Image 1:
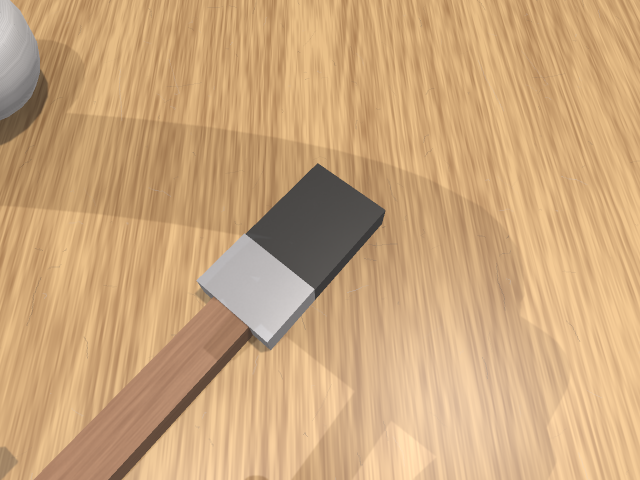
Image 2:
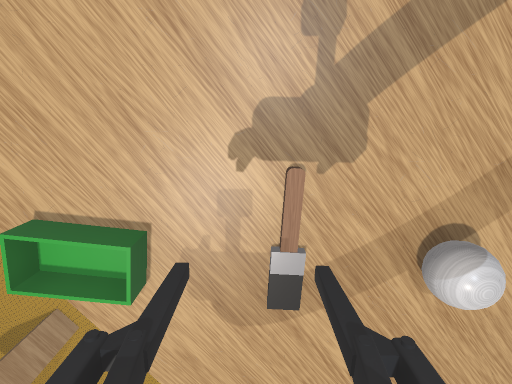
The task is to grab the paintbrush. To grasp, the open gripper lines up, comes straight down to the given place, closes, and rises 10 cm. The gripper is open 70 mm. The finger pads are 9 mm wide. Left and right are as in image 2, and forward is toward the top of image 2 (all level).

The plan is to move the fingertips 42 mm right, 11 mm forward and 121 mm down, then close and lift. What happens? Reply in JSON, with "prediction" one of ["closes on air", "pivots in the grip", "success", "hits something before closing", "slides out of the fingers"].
{"prediction": "closes on air"}

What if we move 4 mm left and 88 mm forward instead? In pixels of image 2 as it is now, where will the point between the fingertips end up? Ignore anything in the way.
(243, 106)

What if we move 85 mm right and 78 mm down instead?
(354, 221)
